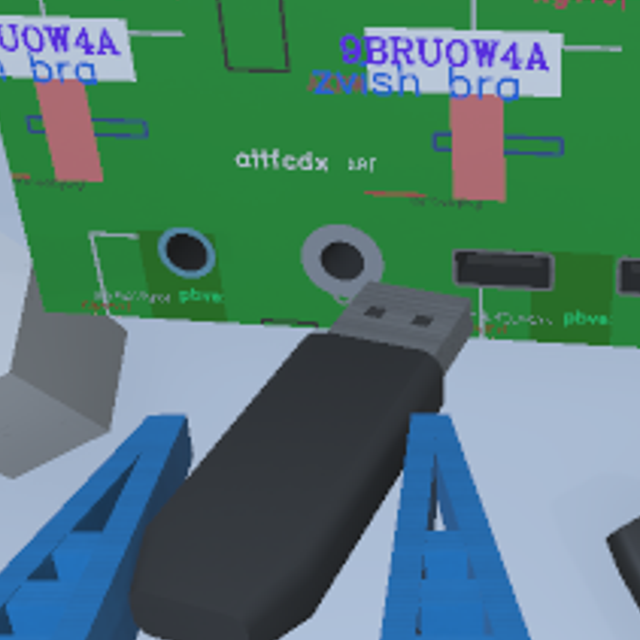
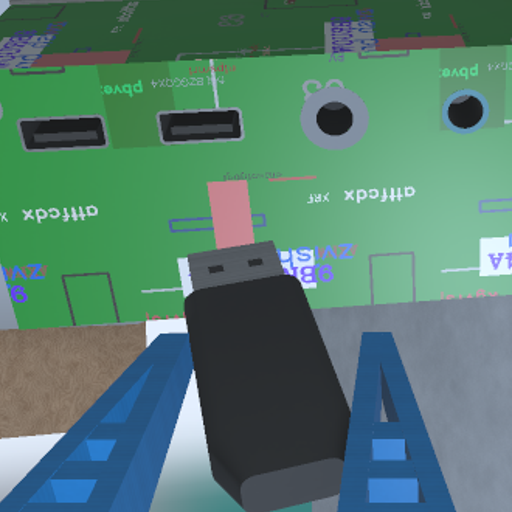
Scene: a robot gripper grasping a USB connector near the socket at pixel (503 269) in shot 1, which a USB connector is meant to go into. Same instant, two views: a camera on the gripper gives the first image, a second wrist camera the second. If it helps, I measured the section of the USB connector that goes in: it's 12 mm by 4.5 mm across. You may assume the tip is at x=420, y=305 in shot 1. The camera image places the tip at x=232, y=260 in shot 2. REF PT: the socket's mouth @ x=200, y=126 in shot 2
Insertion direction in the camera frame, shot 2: [-0.11, -0.50, 0.86]
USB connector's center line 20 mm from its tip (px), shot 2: x=253, y=337
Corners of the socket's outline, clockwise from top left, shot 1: x=455, y=251, x=550, y=256, x=550, y=288, x=456, y=283
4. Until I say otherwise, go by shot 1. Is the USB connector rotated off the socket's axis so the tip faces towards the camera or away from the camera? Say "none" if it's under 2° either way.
Towards
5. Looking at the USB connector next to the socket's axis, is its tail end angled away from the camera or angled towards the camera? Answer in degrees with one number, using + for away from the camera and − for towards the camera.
4
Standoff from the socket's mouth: 25 mm
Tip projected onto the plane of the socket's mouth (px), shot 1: x=457, y=198
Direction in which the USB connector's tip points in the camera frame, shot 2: [-0.31, -0.46, 0.83]
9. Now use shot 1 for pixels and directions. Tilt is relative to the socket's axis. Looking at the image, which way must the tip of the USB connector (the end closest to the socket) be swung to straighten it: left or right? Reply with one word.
left
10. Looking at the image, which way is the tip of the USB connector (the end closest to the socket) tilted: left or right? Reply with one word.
right
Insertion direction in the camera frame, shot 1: [0.13, -0.52, 0.84]
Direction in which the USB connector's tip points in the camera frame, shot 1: [0.33, -0.51, 0.79]
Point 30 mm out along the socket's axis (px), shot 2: x=177, y=216
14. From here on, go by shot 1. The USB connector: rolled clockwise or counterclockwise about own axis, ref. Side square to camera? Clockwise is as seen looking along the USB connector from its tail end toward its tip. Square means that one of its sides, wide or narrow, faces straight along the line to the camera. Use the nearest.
Counterclockwise
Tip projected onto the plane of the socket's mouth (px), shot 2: x=243, y=180
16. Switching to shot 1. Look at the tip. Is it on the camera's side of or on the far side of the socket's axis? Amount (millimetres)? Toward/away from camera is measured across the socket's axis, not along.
8 mm to the camera's side
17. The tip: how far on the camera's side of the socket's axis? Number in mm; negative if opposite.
8
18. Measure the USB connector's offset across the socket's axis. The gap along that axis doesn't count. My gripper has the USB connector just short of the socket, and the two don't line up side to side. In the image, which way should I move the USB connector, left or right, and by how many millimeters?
Right, 8 mm
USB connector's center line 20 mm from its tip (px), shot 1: x=340, y=416
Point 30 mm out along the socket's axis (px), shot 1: x=468, y=409
